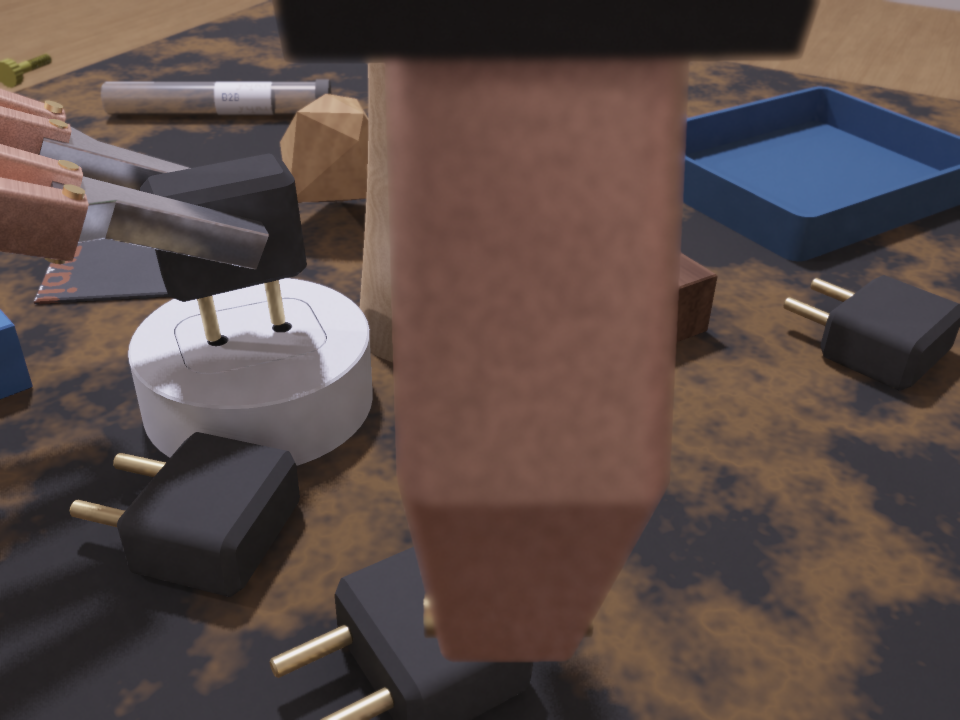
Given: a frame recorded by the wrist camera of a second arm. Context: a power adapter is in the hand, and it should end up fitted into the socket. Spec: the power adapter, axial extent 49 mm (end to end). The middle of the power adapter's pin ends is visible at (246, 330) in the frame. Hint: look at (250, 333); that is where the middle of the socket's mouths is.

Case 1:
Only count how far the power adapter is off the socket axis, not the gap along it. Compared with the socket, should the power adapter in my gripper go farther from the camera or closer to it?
It should go farther from the camera.

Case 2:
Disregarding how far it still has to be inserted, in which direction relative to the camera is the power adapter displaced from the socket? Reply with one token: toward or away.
toward

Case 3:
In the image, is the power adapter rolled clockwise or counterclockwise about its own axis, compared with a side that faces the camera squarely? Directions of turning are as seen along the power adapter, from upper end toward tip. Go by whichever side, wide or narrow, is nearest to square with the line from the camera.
Counterclockwise

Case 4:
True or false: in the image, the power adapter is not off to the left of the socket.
False

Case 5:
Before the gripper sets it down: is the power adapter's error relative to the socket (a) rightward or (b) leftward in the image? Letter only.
b

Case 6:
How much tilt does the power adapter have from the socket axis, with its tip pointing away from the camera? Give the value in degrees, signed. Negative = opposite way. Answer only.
1

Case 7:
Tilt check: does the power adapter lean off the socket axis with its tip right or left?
Right

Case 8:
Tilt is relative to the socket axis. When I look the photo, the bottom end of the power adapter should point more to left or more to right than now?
left

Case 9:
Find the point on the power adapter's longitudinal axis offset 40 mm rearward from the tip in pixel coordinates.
(222, 206)

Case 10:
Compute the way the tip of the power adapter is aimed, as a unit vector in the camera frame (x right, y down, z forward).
[0.02, 0.81, 0.59]

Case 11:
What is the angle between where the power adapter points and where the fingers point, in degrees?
62°

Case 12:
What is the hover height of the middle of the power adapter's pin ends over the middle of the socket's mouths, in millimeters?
2.5 mm

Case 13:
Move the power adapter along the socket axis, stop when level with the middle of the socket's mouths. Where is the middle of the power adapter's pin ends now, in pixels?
(247, 337)

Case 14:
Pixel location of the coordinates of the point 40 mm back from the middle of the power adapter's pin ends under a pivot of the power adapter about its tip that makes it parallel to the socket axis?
(229, 204)

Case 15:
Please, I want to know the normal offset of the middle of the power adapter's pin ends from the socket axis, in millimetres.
2.0 mm
